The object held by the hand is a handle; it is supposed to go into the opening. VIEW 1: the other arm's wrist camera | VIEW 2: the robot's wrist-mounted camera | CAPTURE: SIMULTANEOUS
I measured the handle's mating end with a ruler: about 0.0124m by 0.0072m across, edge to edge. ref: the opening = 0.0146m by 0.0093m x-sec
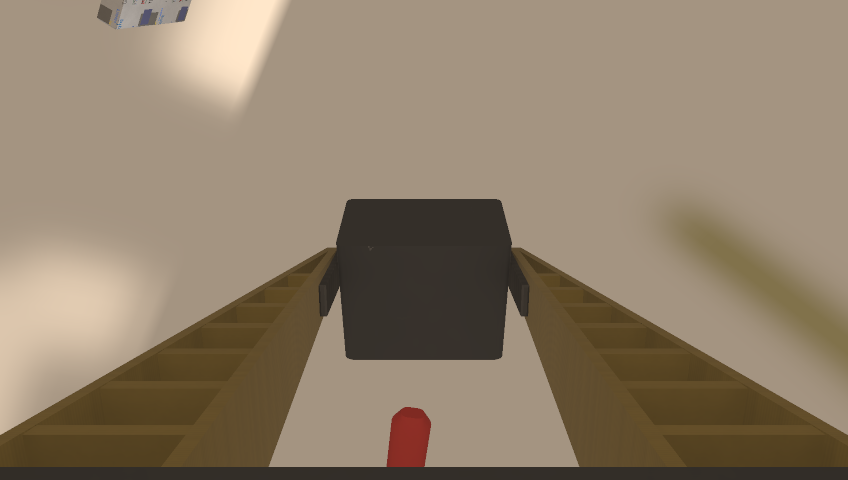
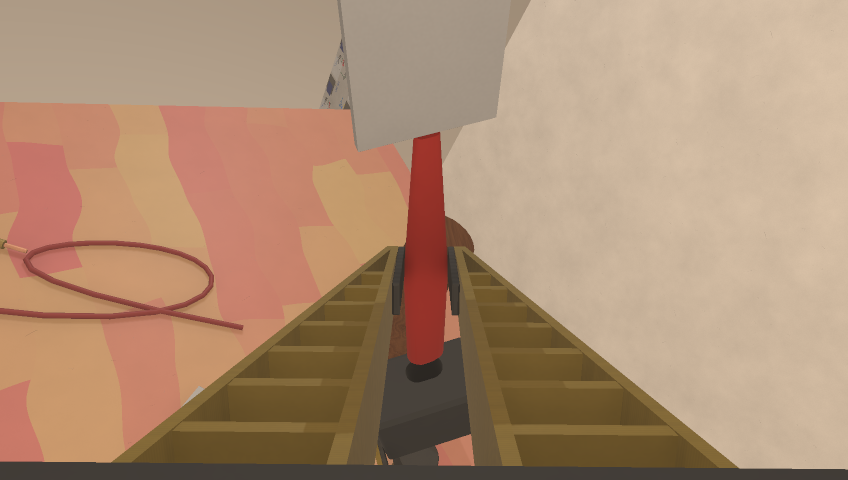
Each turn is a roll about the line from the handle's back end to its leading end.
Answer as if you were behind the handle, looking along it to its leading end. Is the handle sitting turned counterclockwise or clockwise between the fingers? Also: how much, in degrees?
21° counterclockwise
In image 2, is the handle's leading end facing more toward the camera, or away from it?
Away
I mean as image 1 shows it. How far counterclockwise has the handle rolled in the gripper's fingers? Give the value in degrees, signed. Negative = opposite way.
-21
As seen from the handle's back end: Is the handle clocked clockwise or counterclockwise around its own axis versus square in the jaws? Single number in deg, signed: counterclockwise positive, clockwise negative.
+21
